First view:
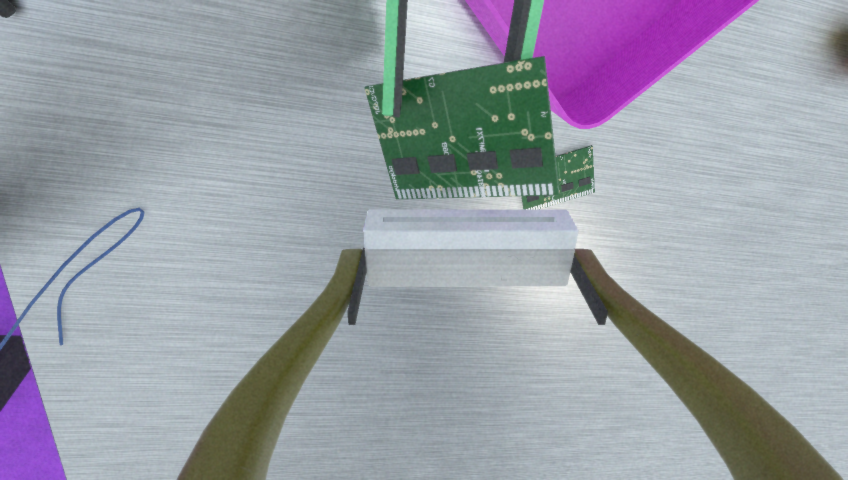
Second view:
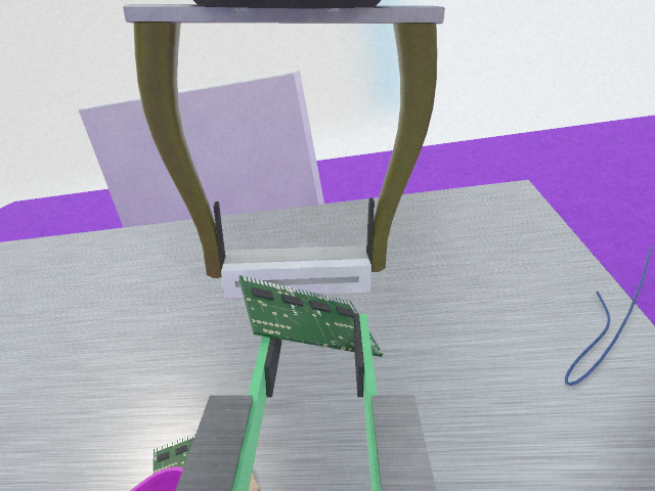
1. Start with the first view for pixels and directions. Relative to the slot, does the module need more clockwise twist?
No.

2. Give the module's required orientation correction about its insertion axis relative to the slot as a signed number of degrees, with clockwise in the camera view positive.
-25°

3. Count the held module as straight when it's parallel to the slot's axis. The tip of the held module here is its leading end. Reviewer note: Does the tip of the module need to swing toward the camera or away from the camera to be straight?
The tip needs to swing 3° away from the camera.

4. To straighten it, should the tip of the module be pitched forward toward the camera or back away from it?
The tip should be pitched back away from the camera.

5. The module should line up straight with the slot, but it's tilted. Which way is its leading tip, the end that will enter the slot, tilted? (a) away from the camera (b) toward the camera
b

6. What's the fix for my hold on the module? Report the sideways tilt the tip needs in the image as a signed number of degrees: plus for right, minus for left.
-14°

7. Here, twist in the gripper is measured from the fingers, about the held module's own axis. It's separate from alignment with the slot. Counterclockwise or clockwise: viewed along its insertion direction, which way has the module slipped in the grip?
It has slipped clockwise in the grip.

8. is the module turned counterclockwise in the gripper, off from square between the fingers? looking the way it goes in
no

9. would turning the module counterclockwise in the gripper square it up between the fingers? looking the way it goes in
yes
